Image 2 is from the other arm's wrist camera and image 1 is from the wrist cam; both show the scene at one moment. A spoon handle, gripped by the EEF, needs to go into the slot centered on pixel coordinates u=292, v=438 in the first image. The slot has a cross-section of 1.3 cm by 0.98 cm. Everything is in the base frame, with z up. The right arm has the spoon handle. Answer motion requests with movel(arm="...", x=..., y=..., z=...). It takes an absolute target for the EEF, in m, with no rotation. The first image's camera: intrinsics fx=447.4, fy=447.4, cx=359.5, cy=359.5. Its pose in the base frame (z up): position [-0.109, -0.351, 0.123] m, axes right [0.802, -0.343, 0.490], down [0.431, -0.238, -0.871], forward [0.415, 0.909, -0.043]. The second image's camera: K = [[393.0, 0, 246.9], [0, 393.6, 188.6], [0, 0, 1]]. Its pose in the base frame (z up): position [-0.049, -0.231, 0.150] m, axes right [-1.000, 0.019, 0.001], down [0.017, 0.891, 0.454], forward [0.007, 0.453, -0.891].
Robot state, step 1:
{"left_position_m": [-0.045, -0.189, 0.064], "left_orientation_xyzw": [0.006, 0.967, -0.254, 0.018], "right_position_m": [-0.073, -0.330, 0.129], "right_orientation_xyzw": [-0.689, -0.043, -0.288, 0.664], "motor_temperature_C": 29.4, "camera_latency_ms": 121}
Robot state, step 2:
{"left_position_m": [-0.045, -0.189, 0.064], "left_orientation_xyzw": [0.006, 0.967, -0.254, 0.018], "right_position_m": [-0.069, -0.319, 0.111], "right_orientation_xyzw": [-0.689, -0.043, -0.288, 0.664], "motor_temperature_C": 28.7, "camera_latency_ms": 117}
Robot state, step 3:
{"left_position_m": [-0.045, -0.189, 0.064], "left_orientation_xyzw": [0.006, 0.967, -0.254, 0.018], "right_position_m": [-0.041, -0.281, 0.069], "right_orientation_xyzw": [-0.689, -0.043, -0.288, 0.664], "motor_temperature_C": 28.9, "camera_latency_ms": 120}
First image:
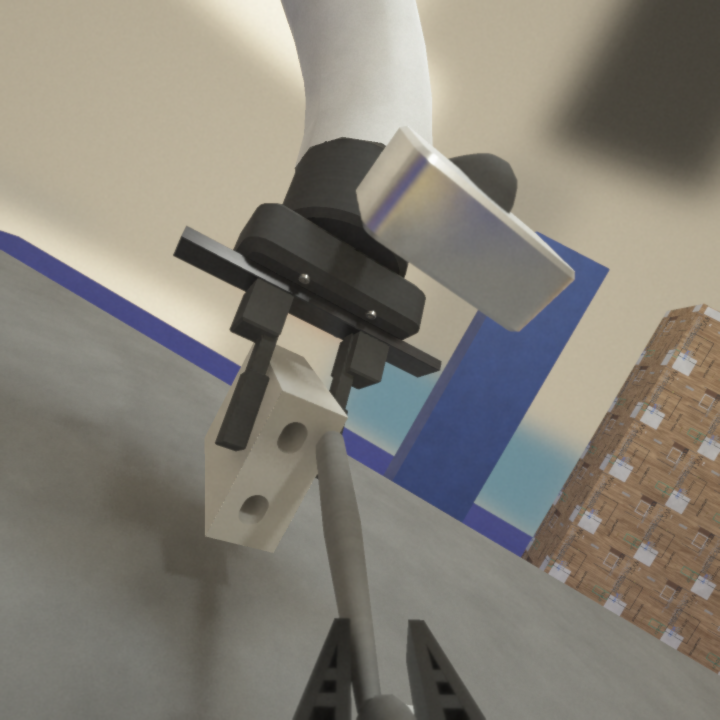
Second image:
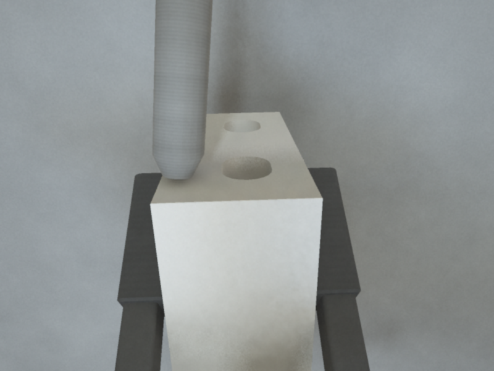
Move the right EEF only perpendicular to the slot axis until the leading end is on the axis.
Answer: movel(arm="right", x=-0.054, y=-0.281, z=0.064)

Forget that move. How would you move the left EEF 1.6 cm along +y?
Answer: movel(arm="left", x=-0.045, y=-0.173, z=0.064)

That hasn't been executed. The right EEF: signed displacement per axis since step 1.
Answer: [0.032, 0.049, -0.060]
